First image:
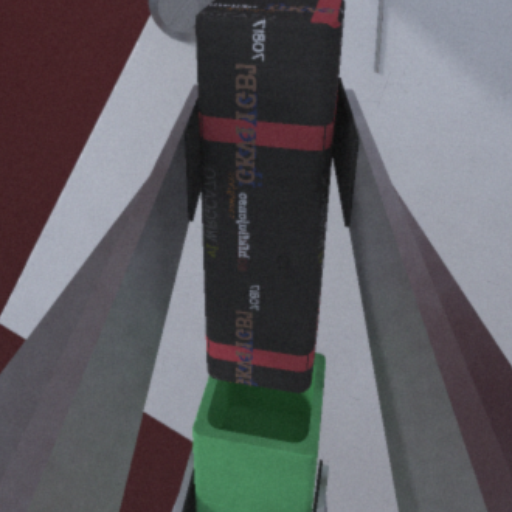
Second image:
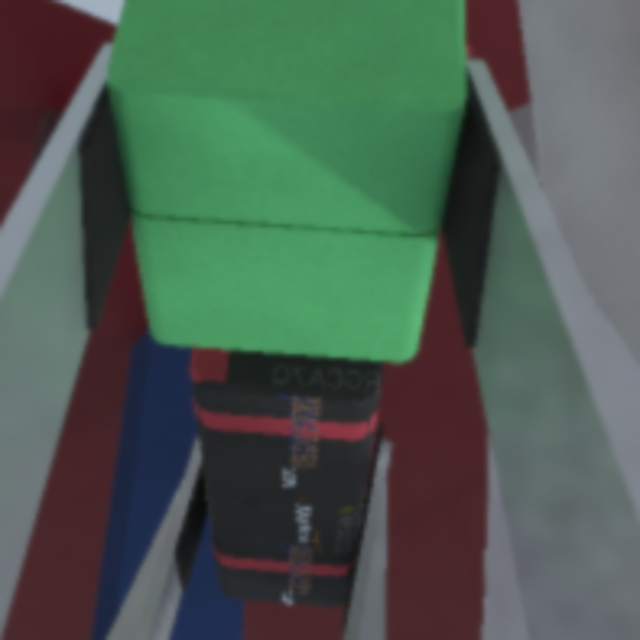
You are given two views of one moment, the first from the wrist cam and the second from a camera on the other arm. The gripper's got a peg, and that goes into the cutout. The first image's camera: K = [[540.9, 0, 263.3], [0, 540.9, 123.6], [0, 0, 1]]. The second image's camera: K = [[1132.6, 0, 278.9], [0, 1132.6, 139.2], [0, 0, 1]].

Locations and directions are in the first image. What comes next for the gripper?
It's lined up and straight, so guide it straight in.

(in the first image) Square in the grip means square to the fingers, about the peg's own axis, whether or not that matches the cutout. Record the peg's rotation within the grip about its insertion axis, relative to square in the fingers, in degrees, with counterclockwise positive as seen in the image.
-8°

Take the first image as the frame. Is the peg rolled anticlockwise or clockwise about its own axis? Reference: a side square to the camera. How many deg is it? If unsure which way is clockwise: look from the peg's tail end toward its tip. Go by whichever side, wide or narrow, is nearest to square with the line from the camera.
clockwise, 8°
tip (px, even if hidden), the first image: (265, 346)
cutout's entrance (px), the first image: (263, 390)
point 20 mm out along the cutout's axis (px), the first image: (265, 344)
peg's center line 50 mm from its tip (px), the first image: (269, 206)
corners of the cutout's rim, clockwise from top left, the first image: (227, 345), (316, 359), (307, 445), (203, 426)
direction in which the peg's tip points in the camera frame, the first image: [-0.02, 0.91, 0.42]
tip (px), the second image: (291, 307)
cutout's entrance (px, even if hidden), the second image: (292, 242)
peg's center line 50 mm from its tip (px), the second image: (289, 440)
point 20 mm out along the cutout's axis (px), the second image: (290, 312)
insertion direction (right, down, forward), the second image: [0.00, -0.63, -0.78]
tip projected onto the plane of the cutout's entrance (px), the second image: (292, 241)
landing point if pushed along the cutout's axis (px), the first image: (264, 390)
